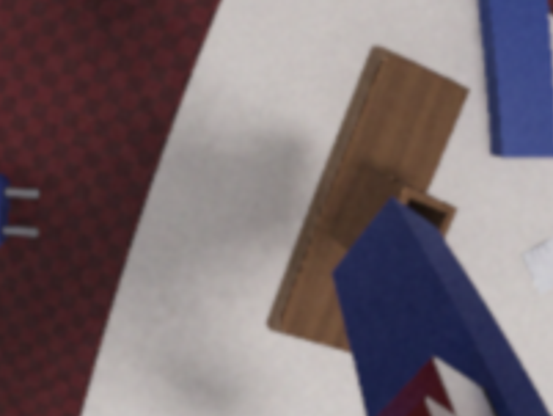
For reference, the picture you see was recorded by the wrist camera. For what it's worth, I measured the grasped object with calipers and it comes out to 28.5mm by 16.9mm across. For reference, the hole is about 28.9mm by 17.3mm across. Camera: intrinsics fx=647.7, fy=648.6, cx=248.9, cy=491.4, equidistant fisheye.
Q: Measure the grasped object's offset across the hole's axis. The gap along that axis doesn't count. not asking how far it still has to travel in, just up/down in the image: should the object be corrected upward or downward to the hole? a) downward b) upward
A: a
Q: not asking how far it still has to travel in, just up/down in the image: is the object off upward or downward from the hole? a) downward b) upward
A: b
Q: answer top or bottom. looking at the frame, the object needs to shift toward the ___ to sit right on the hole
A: bottom
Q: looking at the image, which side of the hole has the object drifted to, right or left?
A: left
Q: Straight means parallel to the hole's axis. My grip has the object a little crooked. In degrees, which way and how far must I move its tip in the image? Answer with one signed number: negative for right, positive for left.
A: 9°
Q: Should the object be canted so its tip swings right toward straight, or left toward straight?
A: Left
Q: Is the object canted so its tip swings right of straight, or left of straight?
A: Right
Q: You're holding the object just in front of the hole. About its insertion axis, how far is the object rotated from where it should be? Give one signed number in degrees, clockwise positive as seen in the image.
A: +12°
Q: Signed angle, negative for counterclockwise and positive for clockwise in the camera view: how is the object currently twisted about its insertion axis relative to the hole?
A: 12°
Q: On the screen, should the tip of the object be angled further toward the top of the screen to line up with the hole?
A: No
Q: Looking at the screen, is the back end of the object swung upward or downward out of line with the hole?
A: downward
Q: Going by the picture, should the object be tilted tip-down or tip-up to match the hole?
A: tip-down
